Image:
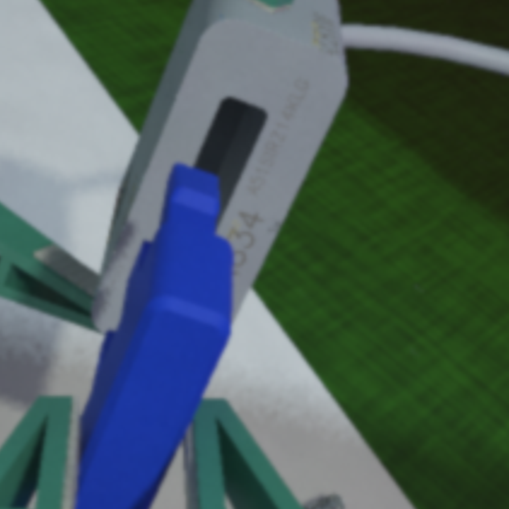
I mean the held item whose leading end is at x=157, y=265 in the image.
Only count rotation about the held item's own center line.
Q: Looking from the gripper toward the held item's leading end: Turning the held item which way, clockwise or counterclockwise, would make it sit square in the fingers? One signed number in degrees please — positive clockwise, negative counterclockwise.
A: -19
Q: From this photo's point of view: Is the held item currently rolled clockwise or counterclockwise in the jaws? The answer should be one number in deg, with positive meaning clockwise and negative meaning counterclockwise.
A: 19
